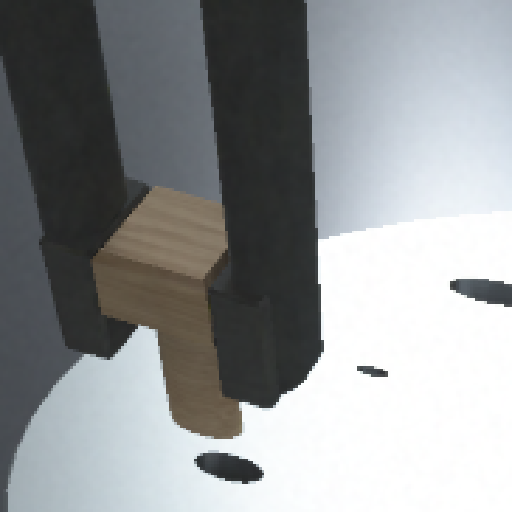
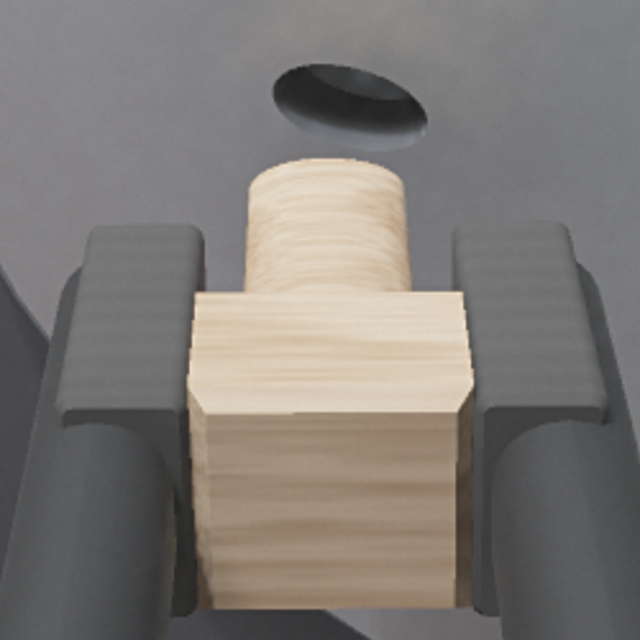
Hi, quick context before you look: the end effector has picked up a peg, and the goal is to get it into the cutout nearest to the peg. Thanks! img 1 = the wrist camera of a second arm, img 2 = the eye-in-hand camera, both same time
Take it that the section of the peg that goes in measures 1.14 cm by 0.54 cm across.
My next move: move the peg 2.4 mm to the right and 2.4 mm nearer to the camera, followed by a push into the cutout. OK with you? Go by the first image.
No. That move goes the wrong way. Tilt the peg's back end 15° further from the camera, pivoting on its tip. Roll it 12° clockwise, as seen from its back end. Move the peg 2.4 mm to the right and 2.4 mm further from the camera. Then guide it straight in.
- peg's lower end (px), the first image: (206, 422)
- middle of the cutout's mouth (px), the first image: (228, 467)
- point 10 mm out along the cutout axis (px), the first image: (221, 406)
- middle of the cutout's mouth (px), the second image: (349, 107)
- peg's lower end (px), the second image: (326, 190)
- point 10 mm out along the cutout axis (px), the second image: (334, 150)
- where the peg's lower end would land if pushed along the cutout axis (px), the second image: (341, 148)
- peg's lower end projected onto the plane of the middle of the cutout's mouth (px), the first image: (213, 477)
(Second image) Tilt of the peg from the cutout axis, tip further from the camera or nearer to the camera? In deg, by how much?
10° nearer
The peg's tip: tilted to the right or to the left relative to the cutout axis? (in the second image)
left
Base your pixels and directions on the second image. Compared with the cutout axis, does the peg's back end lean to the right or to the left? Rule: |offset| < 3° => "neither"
right
